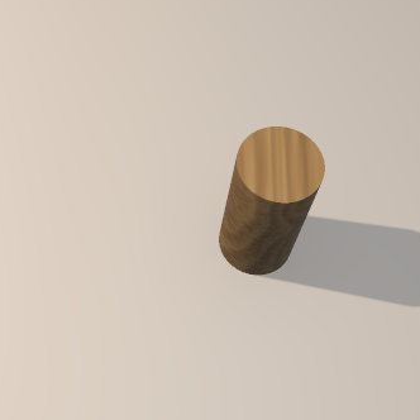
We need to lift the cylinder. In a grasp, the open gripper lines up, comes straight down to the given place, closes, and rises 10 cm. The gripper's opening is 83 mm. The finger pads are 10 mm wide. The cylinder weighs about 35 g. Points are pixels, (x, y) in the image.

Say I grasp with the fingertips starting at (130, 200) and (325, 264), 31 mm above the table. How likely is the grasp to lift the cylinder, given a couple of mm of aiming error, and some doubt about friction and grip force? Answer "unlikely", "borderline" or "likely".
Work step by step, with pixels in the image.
Way in: clear.
The fingers overlap it by 38 mm from their tips.
They meet a corner or a slope.
That's too steep for friction to hold.
Answer: unlikely
